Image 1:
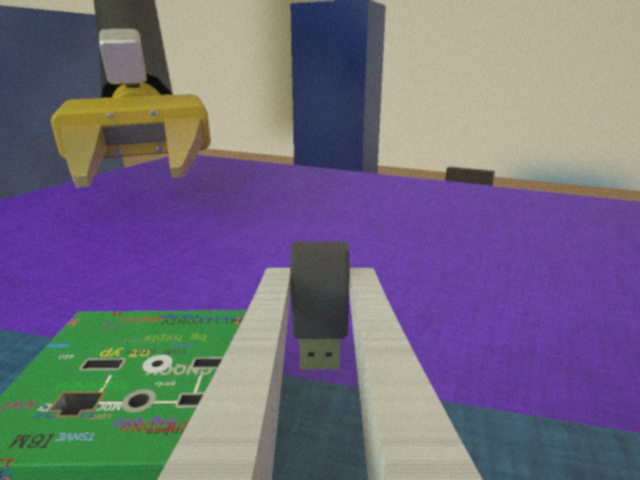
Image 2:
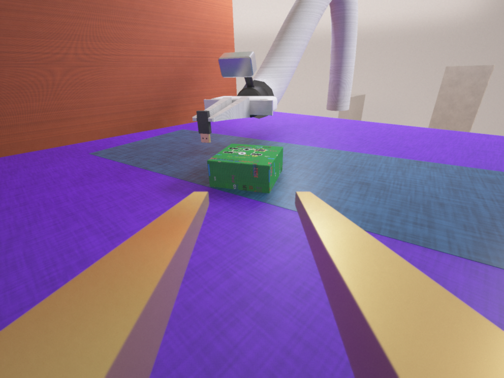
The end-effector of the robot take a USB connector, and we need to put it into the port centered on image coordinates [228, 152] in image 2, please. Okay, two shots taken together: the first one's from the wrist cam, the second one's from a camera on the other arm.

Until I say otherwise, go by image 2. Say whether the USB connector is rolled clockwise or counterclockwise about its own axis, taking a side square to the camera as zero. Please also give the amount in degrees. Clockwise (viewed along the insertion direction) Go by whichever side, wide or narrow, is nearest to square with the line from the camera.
Unclear from this view: probably between 45 degrees clockwise and 5 degrees counterclockwise. I'd look again from closer, or from another side.
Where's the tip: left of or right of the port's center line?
Left
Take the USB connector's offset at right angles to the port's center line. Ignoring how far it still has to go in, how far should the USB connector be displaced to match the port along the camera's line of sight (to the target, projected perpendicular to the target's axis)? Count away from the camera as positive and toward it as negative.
-27 mm
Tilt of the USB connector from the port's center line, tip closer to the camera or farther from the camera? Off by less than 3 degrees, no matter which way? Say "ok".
ok
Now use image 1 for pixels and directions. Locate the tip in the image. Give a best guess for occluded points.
(320, 365)
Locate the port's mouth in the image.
(212, 362)
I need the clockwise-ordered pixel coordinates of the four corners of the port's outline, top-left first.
(195, 358), (231, 358), (229, 367), (192, 367)
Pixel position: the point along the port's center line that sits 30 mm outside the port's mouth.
(203, 284)
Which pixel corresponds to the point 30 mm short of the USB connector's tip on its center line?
(319, 278)
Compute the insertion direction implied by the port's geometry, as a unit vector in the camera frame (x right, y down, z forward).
[0.00, 0.93, 0.38]
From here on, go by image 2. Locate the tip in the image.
(206, 142)
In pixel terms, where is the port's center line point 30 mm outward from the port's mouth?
(226, 128)
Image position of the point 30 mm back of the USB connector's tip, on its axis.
(203, 119)
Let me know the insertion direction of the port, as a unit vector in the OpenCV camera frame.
[0.02, 0.90, 0.44]
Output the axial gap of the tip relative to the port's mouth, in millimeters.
8 mm
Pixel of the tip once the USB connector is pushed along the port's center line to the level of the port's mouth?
(206, 147)
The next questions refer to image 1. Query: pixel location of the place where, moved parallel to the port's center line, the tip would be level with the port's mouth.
(320, 385)
